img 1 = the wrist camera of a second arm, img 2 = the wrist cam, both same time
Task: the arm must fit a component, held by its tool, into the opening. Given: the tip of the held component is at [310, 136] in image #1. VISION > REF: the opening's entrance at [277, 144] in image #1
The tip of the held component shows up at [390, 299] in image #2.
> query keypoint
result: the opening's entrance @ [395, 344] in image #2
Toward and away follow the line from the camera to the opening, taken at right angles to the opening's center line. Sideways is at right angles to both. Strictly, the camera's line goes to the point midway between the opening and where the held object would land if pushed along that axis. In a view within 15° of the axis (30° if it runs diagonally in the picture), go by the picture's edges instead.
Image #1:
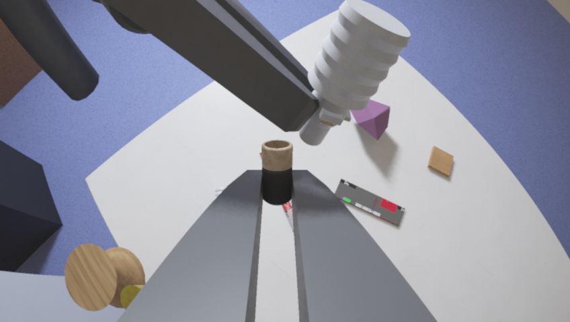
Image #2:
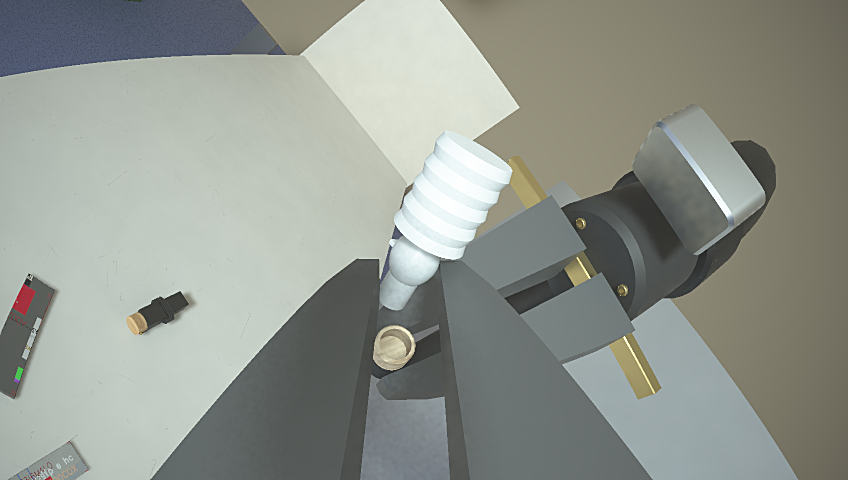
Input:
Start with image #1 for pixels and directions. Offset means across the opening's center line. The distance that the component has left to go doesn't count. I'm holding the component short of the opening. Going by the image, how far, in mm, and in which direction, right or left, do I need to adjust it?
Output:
12.2 mm, left
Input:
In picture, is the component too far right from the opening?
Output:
Yes
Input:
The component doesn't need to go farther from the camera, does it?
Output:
Yes, it does.
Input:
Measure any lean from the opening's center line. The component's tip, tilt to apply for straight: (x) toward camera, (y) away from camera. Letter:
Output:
x
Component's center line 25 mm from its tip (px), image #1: [340, 84]
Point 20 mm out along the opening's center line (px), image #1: [277, 91]
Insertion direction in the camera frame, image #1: [0.00, 0.92, 0.38]
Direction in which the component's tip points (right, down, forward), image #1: [-0.30, 0.59, 0.75]
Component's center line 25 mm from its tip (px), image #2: [431, 231]
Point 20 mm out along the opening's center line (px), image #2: [410, 321]
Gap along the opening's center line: 4.0 mm
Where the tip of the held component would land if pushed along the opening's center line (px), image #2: [387, 304]
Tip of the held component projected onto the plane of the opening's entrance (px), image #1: [309, 146]
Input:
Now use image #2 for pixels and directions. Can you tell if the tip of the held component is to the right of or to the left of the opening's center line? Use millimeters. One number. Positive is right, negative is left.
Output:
-7.7
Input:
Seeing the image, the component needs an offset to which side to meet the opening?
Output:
The right
